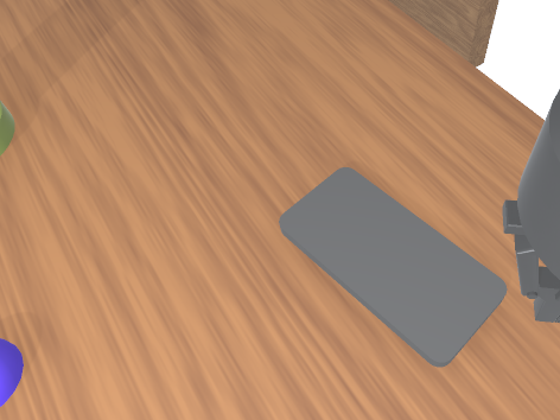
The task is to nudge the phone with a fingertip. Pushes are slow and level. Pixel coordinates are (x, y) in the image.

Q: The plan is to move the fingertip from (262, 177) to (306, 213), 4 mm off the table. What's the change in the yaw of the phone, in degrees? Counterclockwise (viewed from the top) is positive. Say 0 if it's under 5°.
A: 0
